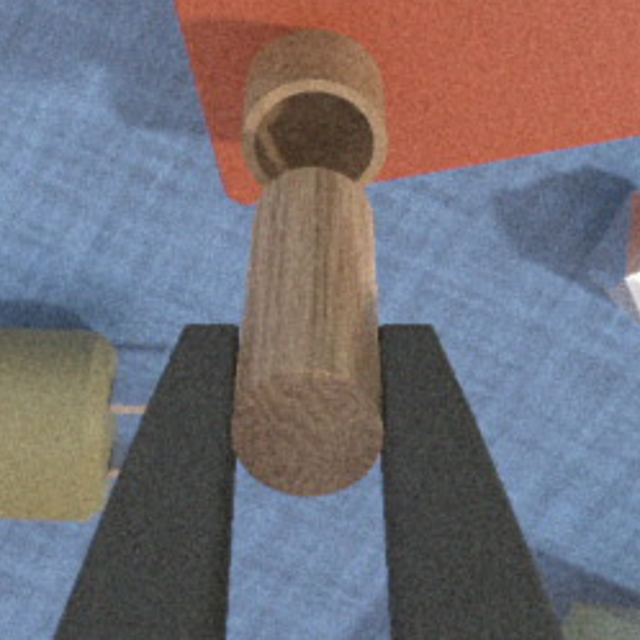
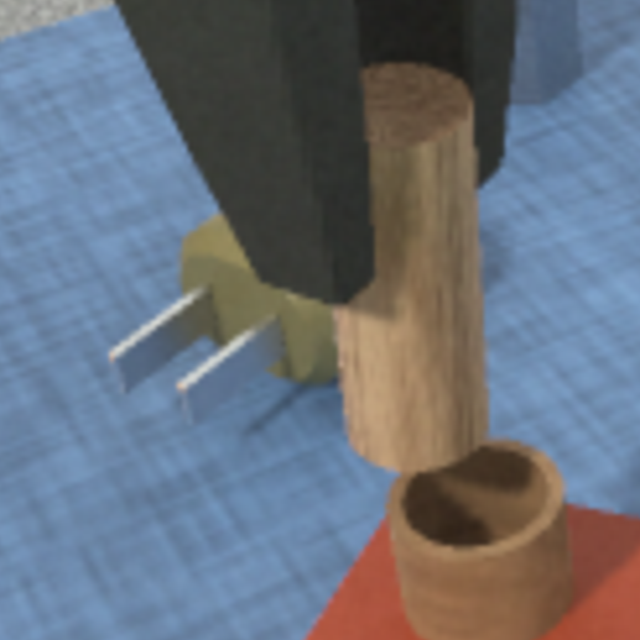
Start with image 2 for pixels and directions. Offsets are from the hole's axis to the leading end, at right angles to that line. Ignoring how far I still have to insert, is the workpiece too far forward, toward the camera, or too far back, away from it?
It's too far back.

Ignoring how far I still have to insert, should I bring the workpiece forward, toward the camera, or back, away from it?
I should bring it forward.

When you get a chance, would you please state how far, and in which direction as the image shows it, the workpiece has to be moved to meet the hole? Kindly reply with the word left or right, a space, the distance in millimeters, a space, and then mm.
right 5 mm

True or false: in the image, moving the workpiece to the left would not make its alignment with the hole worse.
False

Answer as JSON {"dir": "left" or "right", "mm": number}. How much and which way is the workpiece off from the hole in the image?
{"dir": "left", "mm": 5}

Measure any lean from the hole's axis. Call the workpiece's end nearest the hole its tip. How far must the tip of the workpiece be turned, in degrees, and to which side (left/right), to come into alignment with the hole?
3 degrees, right

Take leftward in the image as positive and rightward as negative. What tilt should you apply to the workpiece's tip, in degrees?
-3°

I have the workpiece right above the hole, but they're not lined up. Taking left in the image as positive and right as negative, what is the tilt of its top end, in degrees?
-3°

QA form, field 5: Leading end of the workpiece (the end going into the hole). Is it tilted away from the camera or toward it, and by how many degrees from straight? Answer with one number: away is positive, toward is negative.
2°
